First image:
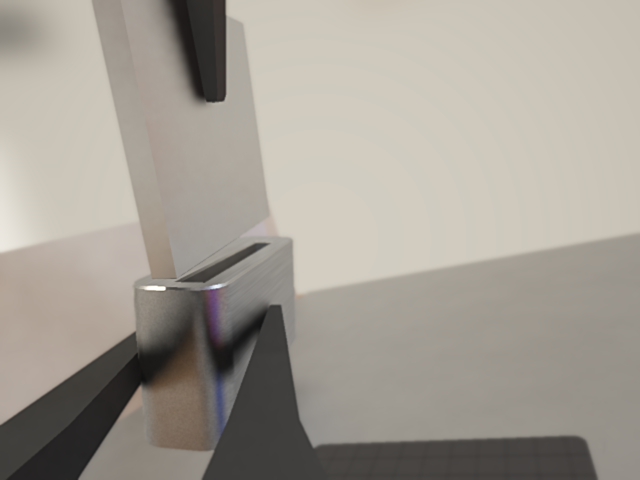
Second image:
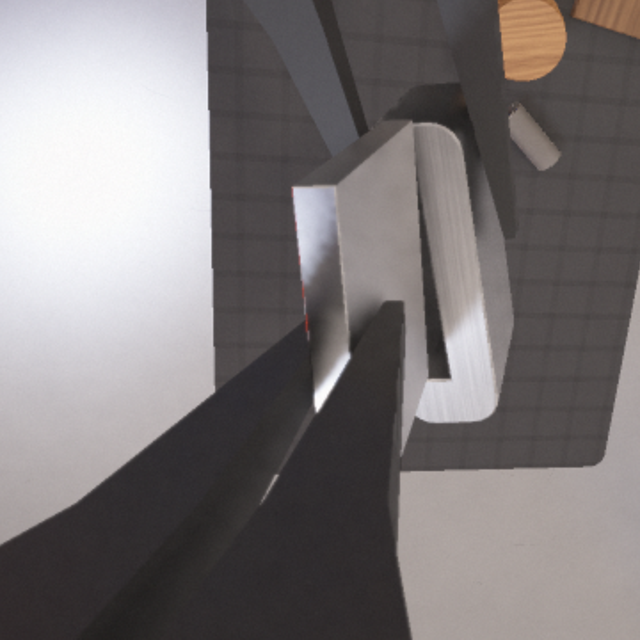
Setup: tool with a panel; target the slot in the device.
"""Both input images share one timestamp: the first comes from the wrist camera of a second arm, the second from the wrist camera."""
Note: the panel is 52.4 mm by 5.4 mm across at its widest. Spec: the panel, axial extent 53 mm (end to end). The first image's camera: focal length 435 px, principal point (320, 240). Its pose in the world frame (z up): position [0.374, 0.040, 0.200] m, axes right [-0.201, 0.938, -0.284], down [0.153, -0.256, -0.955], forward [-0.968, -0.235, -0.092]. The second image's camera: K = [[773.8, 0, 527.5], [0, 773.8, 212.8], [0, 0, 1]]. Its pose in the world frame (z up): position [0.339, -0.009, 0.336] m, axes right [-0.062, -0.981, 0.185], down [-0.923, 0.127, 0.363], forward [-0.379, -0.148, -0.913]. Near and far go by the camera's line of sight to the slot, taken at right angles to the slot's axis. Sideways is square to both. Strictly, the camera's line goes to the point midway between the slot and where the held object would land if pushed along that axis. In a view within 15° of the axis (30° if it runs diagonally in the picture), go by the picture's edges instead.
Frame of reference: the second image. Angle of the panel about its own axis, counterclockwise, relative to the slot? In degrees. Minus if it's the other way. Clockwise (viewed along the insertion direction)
-4
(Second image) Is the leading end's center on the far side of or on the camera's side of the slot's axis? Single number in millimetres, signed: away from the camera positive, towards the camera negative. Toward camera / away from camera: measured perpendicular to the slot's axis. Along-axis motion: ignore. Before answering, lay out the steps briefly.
The second image: leading end at (407, 253), slot at (418, 272)
The first image: leading end at (224, 240), slot at (235, 256)
Let g be the gap along the axis, d the offset away from the second image's camera, and s the offset to the right in the second image
s ≈ -3.6 mm
In the second image it looks -2.4 mm out along the axis: 0.5 g + 0.87 d + 0.02 s = -2.4
In the first image it looks 4.0 mm out along the axis: 0.98 g + 0.11 d + 0.15 s = 4.0
Solving: g = 5.3 mm, d = -5.7 mm
=> -5.7
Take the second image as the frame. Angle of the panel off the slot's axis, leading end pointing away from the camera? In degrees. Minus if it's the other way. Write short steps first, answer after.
If it were straight, the panel would be seen about 29° from end-on
It's seen about 21° from end-on
Its rear end leans 29 - 21 = 8° towards the camera, so its leading end points away from the camera
=> 8
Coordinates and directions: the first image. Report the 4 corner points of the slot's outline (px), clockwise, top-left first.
(177, 281), (255, 241), (273, 241), (203, 282)
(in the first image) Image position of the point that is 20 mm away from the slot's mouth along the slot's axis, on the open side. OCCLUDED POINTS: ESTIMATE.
(231, 179)
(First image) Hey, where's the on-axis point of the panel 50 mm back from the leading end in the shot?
(186, 17)
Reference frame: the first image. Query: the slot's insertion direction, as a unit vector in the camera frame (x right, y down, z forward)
[0.02, 0.99, 0.15]
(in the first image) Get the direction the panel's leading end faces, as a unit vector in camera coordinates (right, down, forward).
[0.11, 0.96, 0.26]
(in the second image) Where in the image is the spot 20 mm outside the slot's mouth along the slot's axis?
(393, 322)
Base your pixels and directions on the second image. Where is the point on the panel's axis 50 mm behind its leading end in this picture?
(339, 372)
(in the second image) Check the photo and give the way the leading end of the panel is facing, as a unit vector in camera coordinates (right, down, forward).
[0.03, -0.27, 0.96]
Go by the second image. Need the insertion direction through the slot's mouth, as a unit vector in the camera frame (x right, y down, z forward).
[0.09, -0.38, 0.92]
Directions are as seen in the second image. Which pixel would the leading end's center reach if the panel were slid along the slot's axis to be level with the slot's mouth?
(413, 242)
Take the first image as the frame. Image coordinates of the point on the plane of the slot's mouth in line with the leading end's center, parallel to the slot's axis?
(225, 262)
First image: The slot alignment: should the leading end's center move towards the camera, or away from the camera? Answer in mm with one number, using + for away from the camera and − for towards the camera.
6.3
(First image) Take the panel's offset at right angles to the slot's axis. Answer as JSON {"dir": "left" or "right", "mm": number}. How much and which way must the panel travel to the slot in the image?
{"dir": "right", "mm": 2.6}
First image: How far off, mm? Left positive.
2.6 mm
